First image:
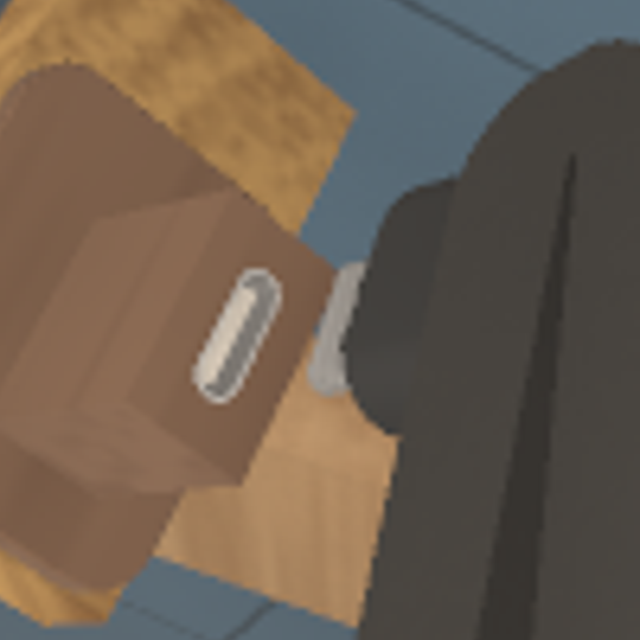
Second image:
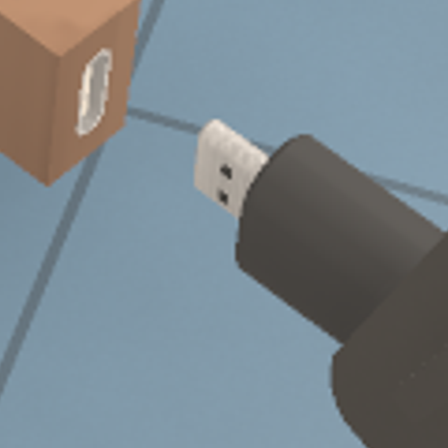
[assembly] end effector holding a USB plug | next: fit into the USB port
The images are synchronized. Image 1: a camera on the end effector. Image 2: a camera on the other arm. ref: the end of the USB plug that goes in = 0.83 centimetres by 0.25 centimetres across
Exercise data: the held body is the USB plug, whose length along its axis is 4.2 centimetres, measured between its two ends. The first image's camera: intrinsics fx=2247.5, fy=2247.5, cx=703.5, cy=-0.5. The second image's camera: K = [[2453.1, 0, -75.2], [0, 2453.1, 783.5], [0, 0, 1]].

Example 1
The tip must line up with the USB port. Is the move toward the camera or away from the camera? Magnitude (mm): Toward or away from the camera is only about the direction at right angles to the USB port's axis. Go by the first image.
1.5 mm away
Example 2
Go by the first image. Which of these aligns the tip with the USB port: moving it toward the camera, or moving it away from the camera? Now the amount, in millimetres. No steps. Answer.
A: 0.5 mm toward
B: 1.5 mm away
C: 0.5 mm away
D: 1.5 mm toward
B
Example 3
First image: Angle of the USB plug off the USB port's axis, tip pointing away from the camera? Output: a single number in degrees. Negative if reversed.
0.1
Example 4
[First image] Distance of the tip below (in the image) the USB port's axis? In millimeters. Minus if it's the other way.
0.7
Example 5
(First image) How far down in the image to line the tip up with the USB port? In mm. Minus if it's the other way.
-0.7
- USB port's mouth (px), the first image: [238, 334]
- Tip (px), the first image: [336, 329]
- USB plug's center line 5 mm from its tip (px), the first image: [390, 316]
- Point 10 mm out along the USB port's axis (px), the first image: [339, 317]
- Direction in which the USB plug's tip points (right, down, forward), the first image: [-0.73, 0.24, 0.64]
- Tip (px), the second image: [203, 151]
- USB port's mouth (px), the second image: [93, 93]
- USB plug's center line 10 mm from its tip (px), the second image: [297, 220]
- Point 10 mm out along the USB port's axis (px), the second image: [181, 159]
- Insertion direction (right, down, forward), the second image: [-0.71, -0.63, 0.31]
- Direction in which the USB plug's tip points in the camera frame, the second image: [-0.73, -0.63, 0.26]
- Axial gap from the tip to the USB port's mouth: 11.5 mm
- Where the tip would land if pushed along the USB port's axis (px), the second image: [100, 75]
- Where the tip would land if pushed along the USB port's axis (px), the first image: [219, 348]
